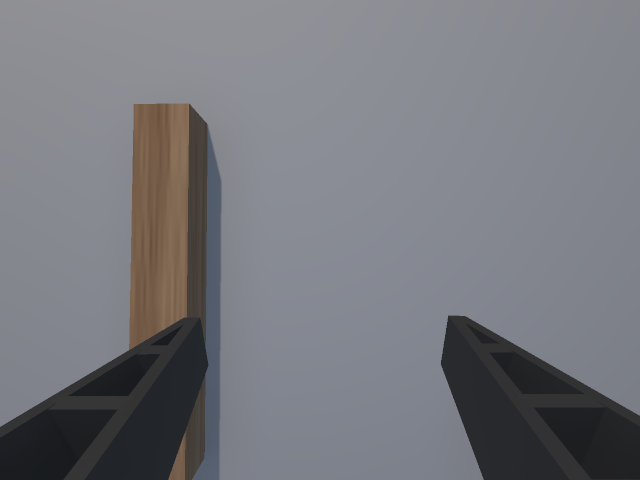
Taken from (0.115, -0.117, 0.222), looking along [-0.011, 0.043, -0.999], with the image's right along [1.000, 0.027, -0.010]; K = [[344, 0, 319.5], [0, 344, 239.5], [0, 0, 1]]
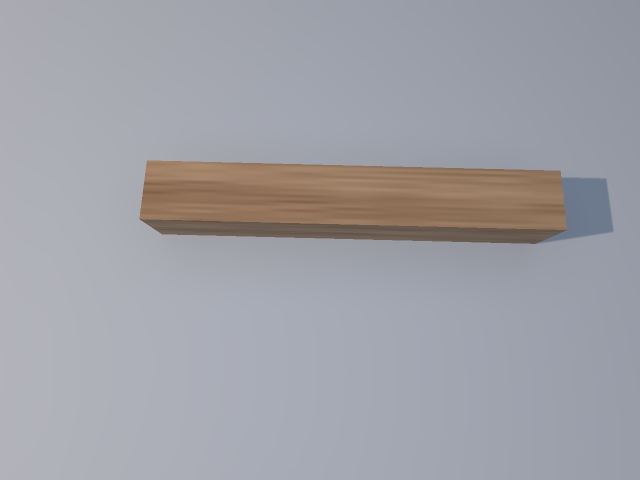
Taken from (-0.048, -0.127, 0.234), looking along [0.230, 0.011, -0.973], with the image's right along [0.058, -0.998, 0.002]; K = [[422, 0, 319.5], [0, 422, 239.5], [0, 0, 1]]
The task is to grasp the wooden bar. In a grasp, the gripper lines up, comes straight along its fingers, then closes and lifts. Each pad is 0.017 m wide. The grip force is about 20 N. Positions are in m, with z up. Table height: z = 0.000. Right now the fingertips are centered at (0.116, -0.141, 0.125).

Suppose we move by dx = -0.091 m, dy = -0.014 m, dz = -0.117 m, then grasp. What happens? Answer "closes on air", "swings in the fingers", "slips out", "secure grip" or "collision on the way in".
secure grip

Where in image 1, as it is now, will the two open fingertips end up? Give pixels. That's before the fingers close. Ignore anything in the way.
(123, 313) and (230, 313)

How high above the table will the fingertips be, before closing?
0.008 m
